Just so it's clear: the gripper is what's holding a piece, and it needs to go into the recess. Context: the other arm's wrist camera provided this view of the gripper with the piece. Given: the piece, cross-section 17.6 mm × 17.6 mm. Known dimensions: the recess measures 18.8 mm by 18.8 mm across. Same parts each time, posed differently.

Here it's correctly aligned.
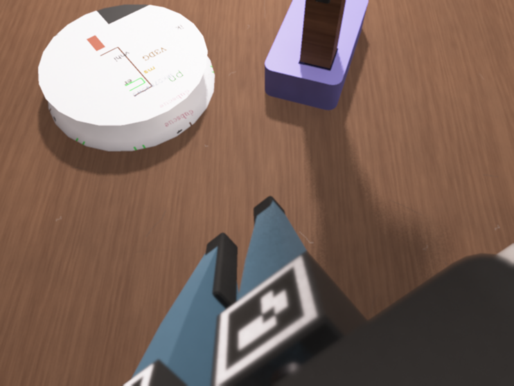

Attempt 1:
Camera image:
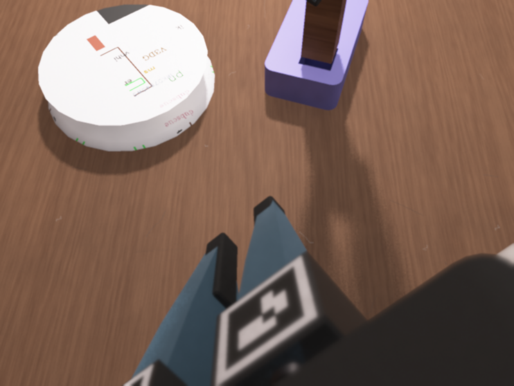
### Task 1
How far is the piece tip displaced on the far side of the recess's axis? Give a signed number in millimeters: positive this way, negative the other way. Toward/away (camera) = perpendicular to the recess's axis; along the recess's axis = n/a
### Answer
-0.2
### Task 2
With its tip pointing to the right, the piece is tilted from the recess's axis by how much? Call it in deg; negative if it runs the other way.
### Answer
0

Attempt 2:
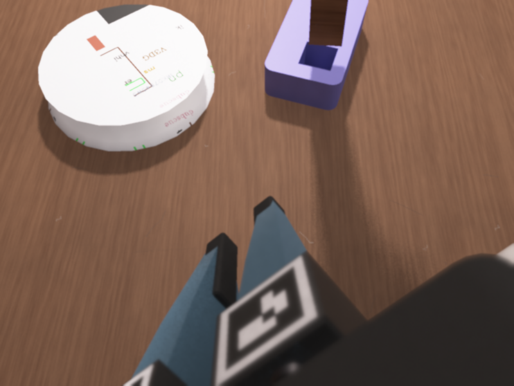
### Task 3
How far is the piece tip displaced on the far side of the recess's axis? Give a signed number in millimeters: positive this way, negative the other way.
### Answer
-0.5
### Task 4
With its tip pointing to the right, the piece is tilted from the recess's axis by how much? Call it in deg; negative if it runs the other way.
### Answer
2

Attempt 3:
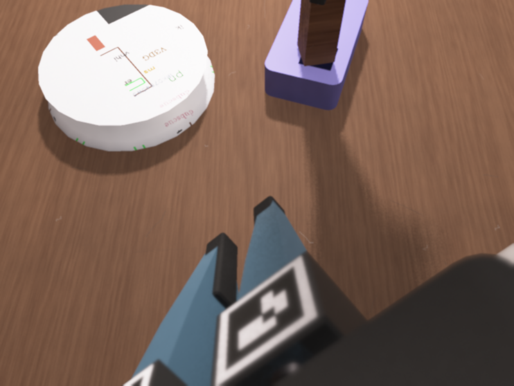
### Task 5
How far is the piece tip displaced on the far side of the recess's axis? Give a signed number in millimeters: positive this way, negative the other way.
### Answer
0.2
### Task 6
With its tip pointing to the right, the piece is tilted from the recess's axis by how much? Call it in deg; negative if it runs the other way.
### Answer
0

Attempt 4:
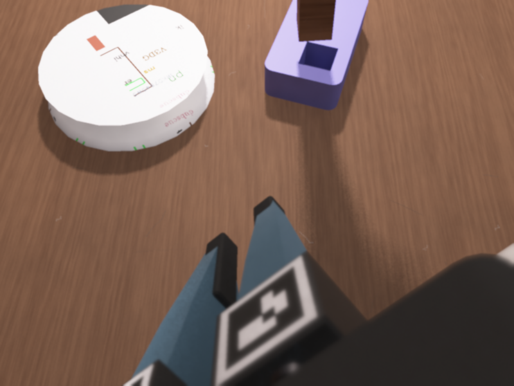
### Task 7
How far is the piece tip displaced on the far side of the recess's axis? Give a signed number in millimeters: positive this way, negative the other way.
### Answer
0.6
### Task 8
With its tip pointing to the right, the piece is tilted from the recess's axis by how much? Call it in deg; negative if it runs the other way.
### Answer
3

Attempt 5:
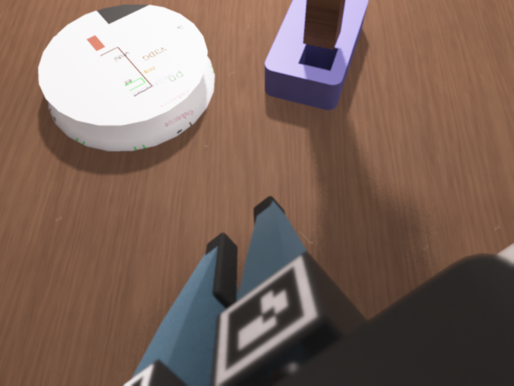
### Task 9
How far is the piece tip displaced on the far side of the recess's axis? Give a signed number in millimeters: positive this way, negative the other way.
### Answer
6.3
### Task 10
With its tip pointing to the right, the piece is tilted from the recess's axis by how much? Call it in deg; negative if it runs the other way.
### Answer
1

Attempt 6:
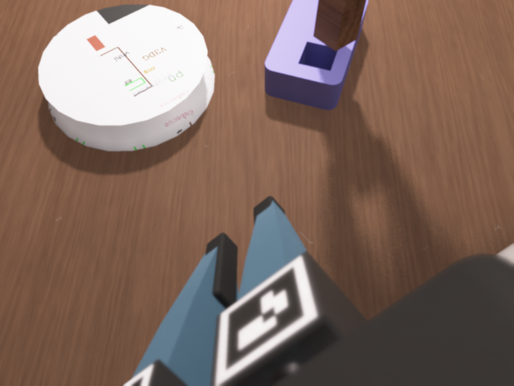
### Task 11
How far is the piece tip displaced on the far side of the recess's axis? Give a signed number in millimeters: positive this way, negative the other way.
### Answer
8.5
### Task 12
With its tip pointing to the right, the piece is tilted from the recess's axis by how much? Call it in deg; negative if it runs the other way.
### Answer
-1

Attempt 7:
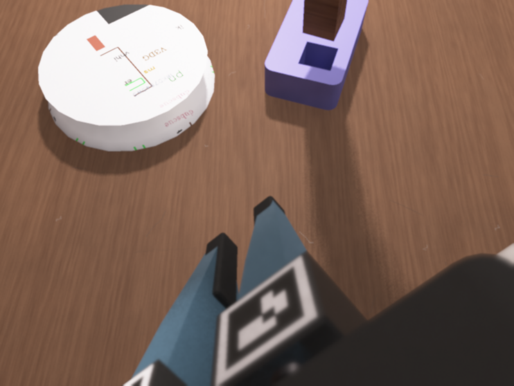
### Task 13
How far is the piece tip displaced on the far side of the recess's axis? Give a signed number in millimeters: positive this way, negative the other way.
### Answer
2.1
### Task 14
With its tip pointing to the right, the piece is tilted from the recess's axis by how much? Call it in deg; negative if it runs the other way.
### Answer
2
